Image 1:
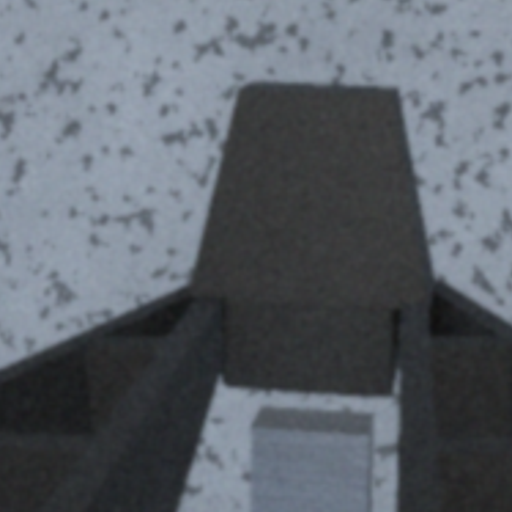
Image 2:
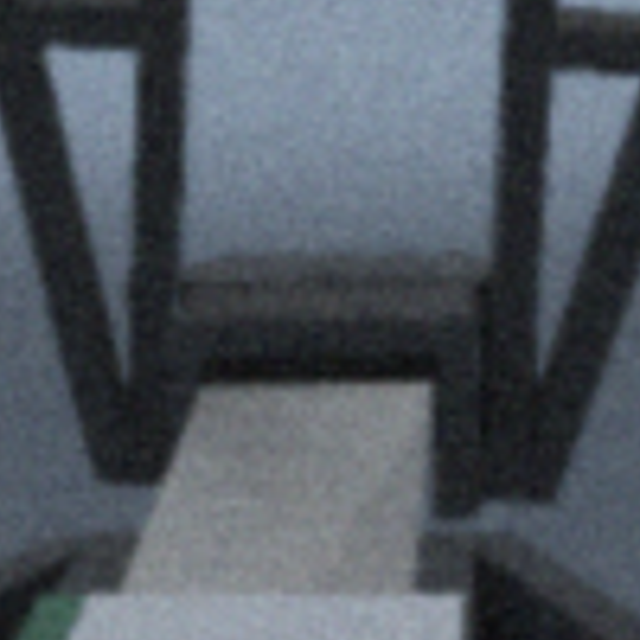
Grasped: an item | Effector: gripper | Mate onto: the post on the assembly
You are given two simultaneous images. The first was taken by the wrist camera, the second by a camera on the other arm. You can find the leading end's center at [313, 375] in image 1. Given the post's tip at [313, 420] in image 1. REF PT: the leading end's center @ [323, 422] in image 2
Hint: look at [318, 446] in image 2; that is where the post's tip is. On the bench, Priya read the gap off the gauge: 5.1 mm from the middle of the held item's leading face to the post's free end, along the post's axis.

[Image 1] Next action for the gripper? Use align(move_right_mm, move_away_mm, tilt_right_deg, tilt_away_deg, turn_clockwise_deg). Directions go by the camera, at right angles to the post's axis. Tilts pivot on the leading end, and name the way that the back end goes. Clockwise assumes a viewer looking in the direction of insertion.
align(0.0, 0.1, 0, 0, 0)

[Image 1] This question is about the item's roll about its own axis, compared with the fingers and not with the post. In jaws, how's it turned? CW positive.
+4°
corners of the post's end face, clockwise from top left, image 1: [261, 405], [374, 412], [368, 435], [249, 427]
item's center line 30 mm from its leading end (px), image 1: [319, 93]
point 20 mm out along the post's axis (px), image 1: [316, 238]
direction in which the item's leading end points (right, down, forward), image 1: [-0.03, 0.99, 0.10]
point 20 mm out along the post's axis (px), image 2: [336, 365]
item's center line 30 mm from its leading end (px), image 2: [348, 312]
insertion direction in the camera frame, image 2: [-0.01, 0.11, -0.99]
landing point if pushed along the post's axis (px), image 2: [318, 444]
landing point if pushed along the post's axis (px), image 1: [313, 420]
